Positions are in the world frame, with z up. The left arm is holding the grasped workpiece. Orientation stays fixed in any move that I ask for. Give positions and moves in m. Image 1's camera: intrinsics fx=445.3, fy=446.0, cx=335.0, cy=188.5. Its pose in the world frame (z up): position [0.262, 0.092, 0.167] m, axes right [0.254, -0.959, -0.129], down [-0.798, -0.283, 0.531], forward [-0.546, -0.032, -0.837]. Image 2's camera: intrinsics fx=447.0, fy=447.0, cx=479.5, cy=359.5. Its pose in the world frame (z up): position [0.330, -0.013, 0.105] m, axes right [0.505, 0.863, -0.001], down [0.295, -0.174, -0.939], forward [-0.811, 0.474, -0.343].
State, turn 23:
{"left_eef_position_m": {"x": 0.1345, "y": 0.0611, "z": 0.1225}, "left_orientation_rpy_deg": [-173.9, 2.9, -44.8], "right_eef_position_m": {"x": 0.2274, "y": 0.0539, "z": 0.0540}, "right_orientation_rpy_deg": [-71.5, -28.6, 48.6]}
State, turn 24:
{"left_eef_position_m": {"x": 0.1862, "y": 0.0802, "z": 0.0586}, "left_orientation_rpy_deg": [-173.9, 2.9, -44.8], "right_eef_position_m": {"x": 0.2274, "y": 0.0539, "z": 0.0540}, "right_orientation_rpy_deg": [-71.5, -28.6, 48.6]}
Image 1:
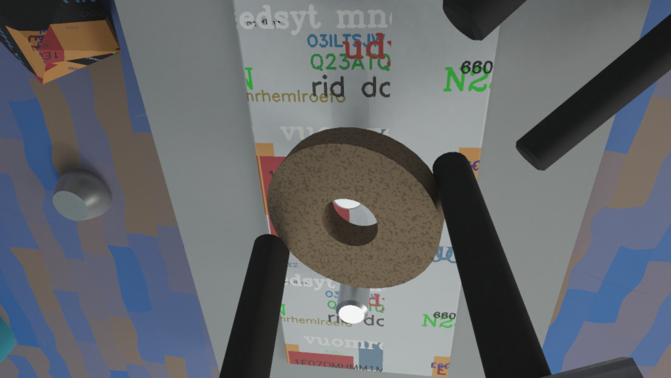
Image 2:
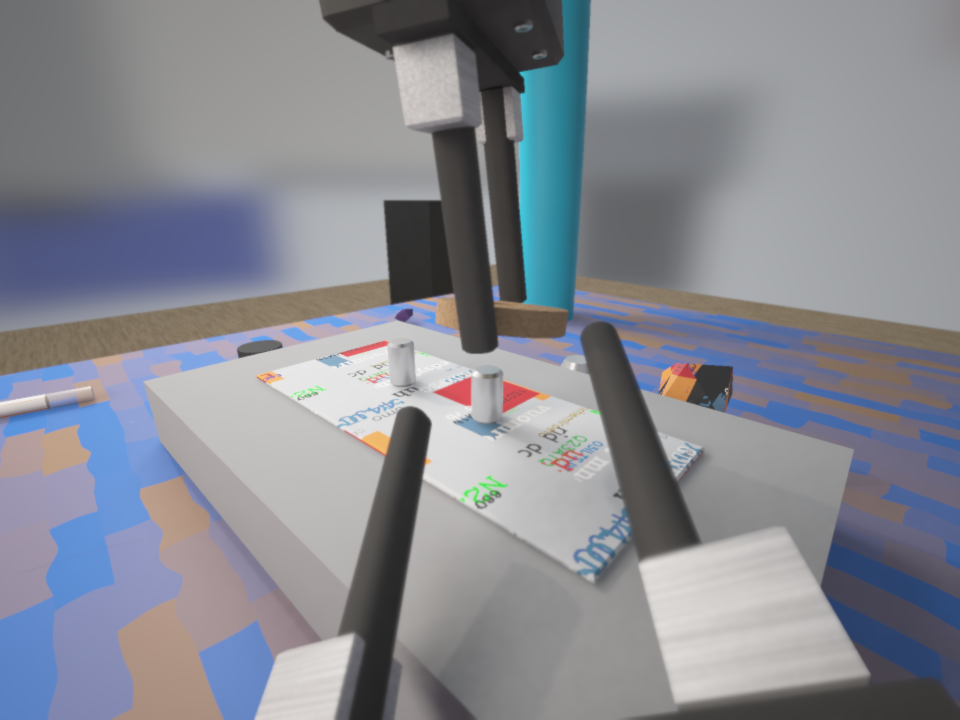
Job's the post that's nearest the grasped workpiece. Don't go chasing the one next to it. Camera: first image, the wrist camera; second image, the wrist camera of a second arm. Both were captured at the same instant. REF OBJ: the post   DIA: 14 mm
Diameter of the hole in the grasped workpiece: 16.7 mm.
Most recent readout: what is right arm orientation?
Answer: [-71.5, -28.6, 48.6]
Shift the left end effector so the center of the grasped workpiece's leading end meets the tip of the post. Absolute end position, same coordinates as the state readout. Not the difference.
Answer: {"x": 0.1733, "y": 0.0823, "z": 0.0365}
